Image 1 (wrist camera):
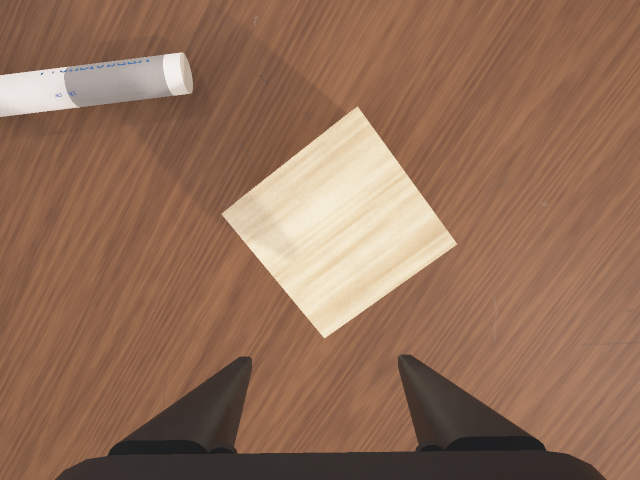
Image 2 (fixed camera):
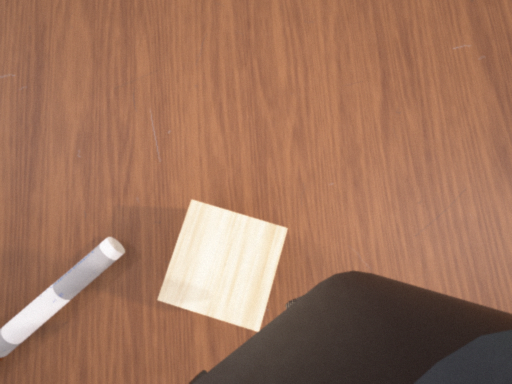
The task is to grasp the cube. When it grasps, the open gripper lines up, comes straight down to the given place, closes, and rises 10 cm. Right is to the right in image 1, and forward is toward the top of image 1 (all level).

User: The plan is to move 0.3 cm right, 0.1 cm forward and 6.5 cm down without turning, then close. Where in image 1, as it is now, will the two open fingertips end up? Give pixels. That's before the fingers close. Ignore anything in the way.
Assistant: (282, 285) and (380, 283)

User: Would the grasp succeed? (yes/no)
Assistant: no

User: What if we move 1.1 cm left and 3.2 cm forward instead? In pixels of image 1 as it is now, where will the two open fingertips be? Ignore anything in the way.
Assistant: (206, 252) and (361, 249)
